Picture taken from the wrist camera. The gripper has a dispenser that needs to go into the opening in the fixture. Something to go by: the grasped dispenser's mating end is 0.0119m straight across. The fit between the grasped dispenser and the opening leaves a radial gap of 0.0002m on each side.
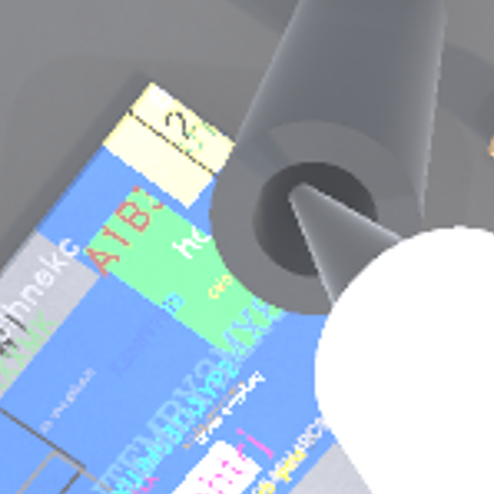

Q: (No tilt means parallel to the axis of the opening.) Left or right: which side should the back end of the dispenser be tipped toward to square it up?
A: Left
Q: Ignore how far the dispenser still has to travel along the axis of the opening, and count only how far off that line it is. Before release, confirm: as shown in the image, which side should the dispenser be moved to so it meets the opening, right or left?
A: Right
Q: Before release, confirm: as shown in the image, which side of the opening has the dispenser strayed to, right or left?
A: Left
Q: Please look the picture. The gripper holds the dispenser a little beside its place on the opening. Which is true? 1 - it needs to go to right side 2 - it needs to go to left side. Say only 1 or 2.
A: 1
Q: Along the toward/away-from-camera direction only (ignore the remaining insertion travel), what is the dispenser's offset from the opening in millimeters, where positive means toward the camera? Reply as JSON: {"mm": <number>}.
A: {"mm": 2.5}
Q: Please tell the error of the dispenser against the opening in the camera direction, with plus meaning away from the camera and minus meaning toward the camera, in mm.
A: -2.5 mm
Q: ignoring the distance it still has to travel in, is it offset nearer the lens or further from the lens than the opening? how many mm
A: nearer the lens, 2.5 mm
